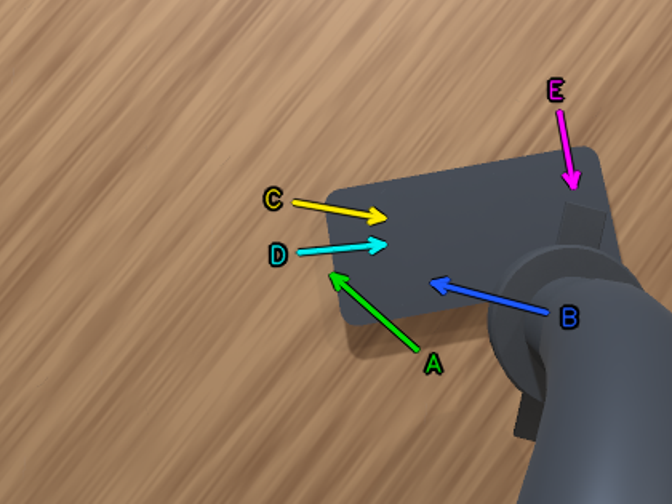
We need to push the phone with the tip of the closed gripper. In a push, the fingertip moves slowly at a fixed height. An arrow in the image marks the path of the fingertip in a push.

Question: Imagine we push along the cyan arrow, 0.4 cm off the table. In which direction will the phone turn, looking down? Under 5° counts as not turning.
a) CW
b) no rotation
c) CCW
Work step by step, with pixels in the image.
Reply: The push goes from [299, 252] to [383, 244].
In the image, it goes mostly right.
The center of mass is at [471, 234].
The push's line passes through the center of mass.
Pushing right, through the center of mass, slides it with almost no turn.
Answer: b
